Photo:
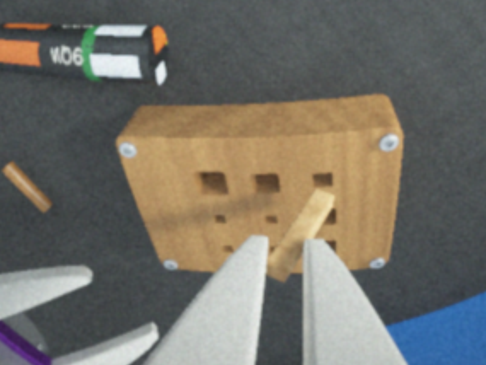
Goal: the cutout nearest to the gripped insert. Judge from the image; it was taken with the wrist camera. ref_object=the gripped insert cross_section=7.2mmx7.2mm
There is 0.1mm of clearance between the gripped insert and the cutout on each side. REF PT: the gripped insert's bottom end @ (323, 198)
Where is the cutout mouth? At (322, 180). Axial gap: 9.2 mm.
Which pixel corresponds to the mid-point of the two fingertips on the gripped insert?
(285, 246)
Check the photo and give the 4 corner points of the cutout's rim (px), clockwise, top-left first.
(311, 174), (332, 172), (332, 187), (312, 188)
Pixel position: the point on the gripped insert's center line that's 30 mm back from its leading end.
(281, 262)
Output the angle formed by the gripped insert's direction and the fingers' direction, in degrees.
32°
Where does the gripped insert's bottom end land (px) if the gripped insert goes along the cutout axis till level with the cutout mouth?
(322, 180)
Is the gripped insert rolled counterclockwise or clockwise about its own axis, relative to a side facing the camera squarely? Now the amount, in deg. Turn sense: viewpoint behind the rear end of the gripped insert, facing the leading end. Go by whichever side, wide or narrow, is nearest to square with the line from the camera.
Unclear from this view: probably between 12° clockwise and 17° counterclockwise. I'd look again from closer, or from another side.
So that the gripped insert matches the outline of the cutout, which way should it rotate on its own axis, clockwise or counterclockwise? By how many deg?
Can't tell exactly from this view: probably between 16° clockwise and 13° counterclockwise. I'd look again from closer, or from another side.
